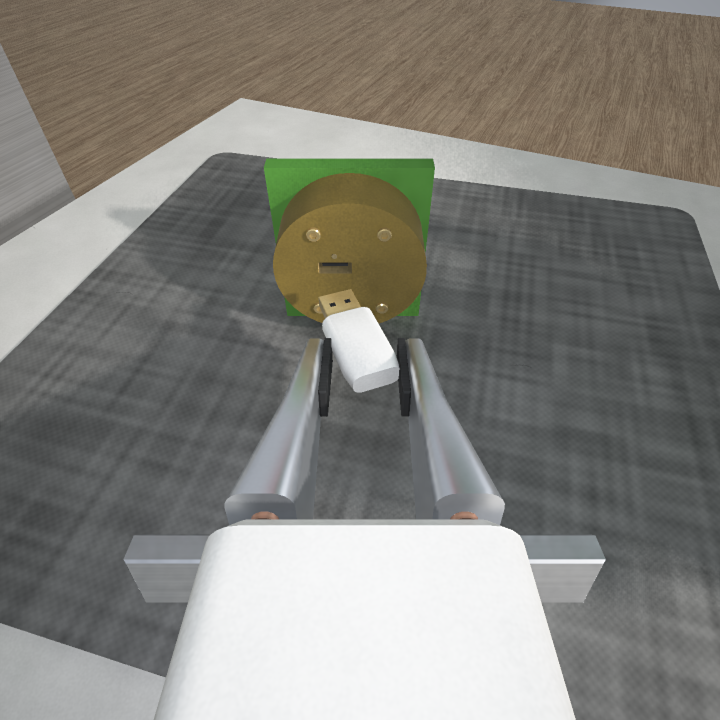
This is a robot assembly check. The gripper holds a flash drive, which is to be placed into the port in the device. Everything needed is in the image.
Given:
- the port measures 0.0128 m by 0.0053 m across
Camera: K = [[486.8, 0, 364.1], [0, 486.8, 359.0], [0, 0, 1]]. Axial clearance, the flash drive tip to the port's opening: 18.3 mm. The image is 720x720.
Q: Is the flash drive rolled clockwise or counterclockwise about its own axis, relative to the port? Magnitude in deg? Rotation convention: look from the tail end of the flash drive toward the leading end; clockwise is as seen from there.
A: 0.0 degrees
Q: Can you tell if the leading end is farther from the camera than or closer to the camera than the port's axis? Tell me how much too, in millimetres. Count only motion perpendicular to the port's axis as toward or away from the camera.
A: closer, 1 mm
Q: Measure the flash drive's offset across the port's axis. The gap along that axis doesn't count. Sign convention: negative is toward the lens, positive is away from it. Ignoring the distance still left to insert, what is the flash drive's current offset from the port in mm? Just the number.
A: -1
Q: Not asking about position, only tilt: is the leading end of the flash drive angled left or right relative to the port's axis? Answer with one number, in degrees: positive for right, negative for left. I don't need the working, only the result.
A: -20.7
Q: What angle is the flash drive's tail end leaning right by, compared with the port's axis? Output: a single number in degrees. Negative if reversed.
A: +20.7
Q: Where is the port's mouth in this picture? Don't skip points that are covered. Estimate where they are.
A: [335, 268]
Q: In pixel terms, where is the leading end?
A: [335, 297]
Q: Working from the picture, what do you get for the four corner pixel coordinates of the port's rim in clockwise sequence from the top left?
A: [317, 262], [351, 262], [352, 273], [318, 273]
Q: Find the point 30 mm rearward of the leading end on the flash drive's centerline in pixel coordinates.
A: [365, 357]
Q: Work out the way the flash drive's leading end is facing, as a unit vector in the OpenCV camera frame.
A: [-0.35, -0.70, 0.62]
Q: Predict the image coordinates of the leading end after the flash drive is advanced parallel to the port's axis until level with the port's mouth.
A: [337, 265]
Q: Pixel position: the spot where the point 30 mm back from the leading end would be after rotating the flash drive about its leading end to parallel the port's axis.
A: [331, 361]
